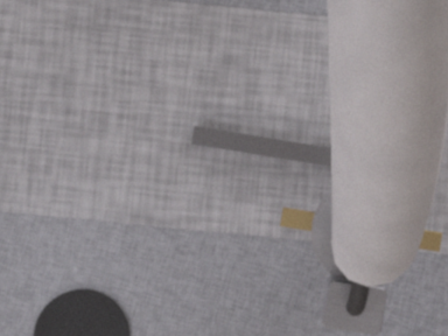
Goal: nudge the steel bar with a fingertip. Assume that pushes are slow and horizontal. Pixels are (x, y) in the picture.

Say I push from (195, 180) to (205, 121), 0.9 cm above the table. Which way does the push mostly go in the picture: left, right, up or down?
up

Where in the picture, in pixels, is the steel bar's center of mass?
(290, 150)

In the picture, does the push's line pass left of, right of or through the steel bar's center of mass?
Left of it

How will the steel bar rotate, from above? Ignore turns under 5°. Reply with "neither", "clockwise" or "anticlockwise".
clockwise
